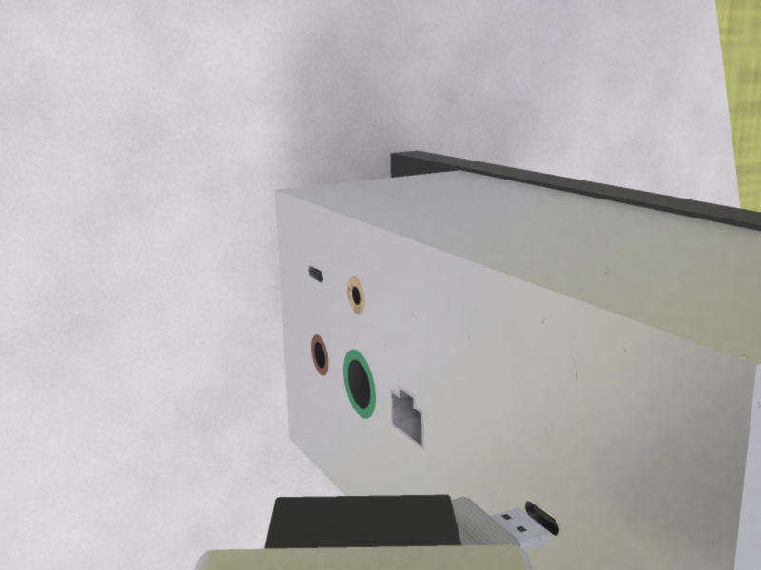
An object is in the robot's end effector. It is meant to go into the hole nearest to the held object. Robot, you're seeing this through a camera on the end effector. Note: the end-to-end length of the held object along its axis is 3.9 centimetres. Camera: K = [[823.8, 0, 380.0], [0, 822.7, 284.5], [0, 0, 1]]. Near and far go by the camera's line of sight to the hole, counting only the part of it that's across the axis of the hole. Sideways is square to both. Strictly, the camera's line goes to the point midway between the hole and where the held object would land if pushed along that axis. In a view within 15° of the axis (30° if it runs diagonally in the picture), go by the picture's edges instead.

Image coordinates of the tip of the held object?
(532, 525)
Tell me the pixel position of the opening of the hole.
(541, 517)
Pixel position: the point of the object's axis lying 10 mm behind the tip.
(474, 542)
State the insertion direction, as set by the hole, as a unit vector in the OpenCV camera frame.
[0.88, -0.15, 0.45]
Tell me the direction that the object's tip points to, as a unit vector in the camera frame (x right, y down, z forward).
[0.90, -0.12, 0.43]
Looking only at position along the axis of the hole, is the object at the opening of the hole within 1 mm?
No
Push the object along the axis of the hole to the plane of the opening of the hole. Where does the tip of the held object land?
(588, 505)
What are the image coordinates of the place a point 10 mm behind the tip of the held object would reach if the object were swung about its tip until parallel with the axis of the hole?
(475, 545)
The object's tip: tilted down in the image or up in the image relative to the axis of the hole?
Down
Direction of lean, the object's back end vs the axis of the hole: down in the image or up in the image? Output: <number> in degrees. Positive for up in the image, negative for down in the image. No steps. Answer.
2.5
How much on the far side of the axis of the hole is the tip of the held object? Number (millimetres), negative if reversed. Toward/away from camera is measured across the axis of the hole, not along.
-13.2
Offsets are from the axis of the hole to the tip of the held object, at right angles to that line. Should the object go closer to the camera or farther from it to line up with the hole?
Farther
